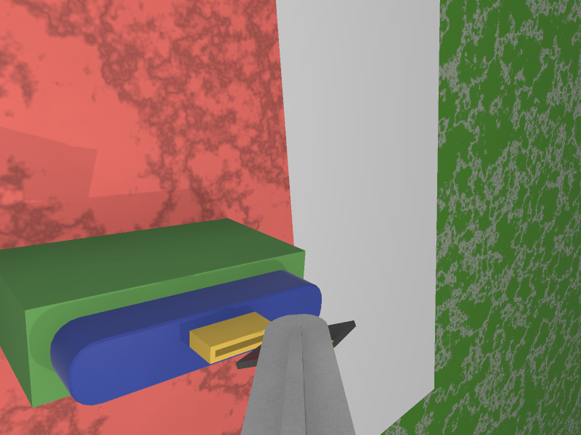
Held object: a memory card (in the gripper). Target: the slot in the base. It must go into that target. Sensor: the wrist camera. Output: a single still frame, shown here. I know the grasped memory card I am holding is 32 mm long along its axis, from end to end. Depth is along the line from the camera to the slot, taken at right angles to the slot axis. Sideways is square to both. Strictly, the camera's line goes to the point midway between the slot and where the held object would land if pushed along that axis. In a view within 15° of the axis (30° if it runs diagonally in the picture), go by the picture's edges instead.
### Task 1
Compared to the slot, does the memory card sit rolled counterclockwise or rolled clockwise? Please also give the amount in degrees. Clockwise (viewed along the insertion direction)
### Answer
Counterclockwise, 2°

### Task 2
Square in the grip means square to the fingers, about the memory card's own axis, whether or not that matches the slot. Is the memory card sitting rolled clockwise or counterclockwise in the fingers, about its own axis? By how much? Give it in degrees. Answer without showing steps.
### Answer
Clockwise, 8°

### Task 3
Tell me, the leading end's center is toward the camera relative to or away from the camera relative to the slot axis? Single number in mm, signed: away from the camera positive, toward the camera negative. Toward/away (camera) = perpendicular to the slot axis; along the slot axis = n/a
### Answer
-3.4

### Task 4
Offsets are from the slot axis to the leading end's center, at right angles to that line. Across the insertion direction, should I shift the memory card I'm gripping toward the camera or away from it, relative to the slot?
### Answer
I should shift it away from the camera.

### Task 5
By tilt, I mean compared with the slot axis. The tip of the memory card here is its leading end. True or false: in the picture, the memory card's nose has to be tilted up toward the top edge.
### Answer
True

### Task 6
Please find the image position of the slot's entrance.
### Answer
[245, 343]

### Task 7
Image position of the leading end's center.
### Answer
[255, 351]

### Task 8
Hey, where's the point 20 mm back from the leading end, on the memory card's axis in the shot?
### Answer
[307, 342]

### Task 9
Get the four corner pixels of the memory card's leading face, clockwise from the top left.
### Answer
[234, 362], [272, 335], [274, 341], [237, 369]

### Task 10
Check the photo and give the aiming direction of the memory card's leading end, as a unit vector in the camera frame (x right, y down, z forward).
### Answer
[-0.84, 0.27, 0.47]

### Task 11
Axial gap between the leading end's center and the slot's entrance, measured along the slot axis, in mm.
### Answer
9.4 mm

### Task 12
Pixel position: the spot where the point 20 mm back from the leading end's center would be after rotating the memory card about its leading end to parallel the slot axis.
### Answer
[295, 379]

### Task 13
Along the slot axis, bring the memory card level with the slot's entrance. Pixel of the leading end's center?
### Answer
[239, 339]

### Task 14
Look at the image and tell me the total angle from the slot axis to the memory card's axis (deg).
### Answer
35°

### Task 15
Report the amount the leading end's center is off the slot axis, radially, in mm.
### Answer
3.4 mm
